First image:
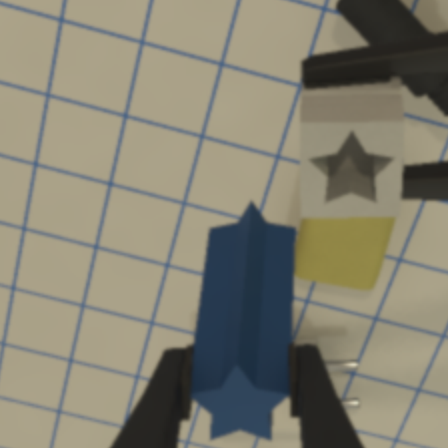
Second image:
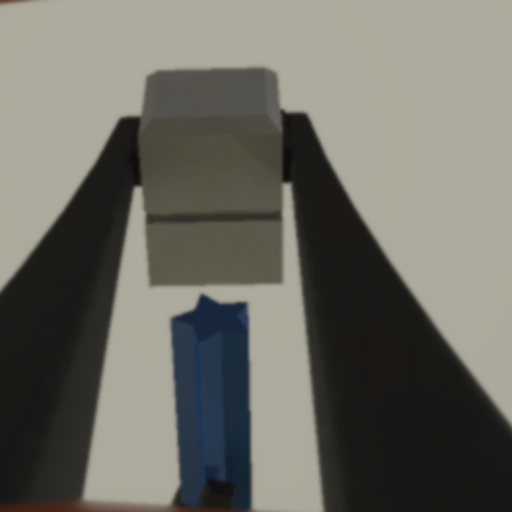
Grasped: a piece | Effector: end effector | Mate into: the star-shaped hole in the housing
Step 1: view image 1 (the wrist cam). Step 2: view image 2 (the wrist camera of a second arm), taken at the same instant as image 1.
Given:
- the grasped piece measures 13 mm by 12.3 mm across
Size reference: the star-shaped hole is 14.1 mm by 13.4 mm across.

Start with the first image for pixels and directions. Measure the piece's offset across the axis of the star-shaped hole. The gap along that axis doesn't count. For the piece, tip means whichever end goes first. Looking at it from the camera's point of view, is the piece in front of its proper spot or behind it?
front

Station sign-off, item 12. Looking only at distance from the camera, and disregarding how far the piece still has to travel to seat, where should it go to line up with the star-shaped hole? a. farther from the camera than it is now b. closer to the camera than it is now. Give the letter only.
a

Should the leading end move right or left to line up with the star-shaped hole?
right

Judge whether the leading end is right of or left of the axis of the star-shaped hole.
left
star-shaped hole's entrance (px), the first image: (351, 171)
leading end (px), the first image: (252, 239)
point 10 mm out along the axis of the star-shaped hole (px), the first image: (352, 202)
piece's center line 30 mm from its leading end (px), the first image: (242, 360)
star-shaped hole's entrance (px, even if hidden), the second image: (216, 249)
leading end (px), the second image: (213, 317)
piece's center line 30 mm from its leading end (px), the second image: (218, 459)
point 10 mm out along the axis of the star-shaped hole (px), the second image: (219, 308)
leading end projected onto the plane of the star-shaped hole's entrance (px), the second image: (208, 191)
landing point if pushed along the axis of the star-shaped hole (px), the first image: (259, 164)

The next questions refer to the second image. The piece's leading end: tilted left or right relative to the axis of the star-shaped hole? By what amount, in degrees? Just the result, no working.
0°
